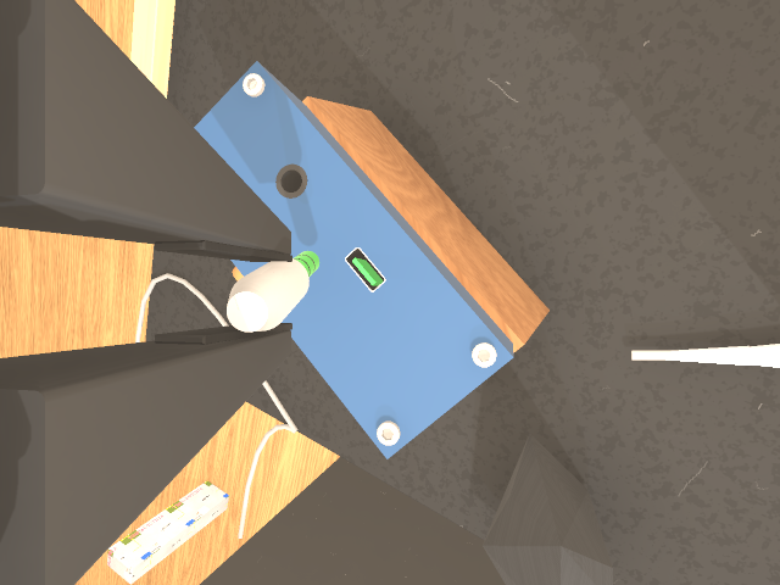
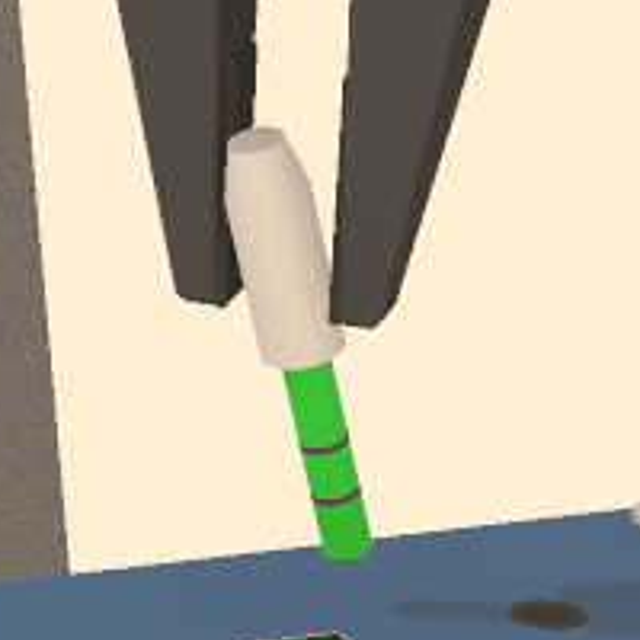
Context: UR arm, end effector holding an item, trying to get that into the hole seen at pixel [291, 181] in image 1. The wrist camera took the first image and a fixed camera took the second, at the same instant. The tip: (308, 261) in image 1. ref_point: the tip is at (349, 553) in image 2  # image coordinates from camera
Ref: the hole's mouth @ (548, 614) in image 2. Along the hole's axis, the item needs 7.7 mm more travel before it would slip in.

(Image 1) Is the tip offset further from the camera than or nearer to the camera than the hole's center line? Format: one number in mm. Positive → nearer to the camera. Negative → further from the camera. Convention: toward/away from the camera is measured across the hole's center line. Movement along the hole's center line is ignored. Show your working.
Image 1: tip at (308, 261), hole at (291, 181)
Image 2: tip at (349, 553), hole at (548, 614)
Let g be the gap along the axis, d the offset away from image 1's camera, and s the offset downward in image 1
s ≈ 20.3 mm
In image 1 it looks -13.5 mm out along the axis: 0.46 g + 0.88 d - 0.13 s = -13.5
In image 2 it looks 5.5 mm out along the axis: 0.93 g + 0.33 d + 0.19 s = 5.5
Solving: g = 7.5 mm, d = -16.3 mm
Final answer: +16.3
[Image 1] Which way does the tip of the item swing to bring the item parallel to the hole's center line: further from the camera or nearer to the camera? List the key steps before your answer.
Tip at (308, 261)
50 mm back along its center line: (261, 300)
If it were straight, that would be at (202, 245)
The difference has a component of 66.4 px nearer to the camera
At about 4.94 px/mm, that's 66.4 / 4.94 = 13.4 mm
Its back end leans asin(13.4 / 50) = 16° that way, so its tip points further from the camera
Final answer: nearer
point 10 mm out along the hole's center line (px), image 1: (276, 173)
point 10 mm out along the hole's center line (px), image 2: (554, 542)
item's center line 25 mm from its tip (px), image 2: (311, 383)
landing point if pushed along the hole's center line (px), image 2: (346, 609)
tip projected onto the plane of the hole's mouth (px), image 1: (319, 263)
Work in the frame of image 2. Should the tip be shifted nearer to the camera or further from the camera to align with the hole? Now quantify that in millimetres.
3.6 mm further
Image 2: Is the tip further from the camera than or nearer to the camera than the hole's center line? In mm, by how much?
3.6 mm nearer
